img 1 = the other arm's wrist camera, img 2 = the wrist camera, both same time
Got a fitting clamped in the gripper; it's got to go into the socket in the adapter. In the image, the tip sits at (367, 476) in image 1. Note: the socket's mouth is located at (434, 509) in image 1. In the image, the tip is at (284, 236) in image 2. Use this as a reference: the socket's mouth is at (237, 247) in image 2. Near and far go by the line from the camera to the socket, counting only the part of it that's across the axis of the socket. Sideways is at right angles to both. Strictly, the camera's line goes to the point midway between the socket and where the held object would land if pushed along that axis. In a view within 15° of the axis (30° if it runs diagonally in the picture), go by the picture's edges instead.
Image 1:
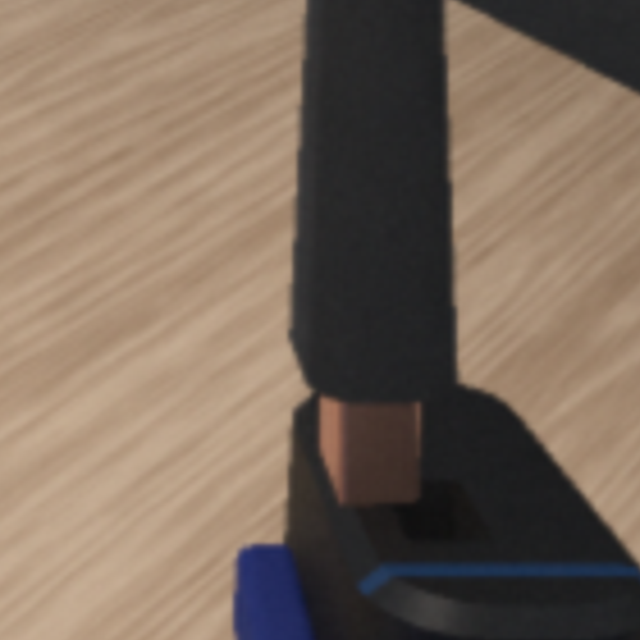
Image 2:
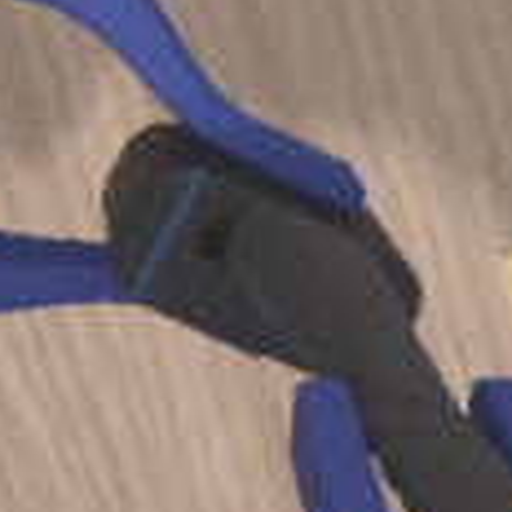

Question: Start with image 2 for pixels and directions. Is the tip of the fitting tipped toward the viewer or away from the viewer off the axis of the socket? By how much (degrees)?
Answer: 3 deg away

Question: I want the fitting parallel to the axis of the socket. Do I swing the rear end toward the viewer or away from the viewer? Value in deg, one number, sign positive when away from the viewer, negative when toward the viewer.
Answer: 3

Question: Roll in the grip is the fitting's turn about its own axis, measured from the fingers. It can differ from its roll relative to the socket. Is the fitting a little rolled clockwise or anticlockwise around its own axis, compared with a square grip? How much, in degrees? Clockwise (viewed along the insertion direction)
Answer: 27 deg clockwise

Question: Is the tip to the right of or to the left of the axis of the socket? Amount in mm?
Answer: 5.3 mm right

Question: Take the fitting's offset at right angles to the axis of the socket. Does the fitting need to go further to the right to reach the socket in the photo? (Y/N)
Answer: N

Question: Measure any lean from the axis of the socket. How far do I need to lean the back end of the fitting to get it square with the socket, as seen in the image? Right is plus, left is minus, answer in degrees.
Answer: -3°

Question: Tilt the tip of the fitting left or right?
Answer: Right

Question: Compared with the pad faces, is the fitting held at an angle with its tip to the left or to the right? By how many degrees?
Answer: 4 deg left
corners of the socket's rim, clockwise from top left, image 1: (377, 479), (458, 479), (496, 542), (408, 541)
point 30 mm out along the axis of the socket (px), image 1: (488, 24)
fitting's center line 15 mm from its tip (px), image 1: (369, 260)
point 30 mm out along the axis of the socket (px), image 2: (286, 376)
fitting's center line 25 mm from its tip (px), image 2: (342, 322)
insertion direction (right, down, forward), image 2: [-0.03, -0.36, 0.93]
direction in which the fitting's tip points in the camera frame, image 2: [-0.06, -0.29, 0.95]
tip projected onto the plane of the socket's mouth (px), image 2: (283, 235)
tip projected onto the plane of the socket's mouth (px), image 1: (367, 480)

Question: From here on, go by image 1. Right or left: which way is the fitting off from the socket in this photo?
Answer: It's off to the left.

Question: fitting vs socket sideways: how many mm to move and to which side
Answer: 4.4 mm, right

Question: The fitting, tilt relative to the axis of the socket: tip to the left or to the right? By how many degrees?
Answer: 4 deg right

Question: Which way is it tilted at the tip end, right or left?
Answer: right
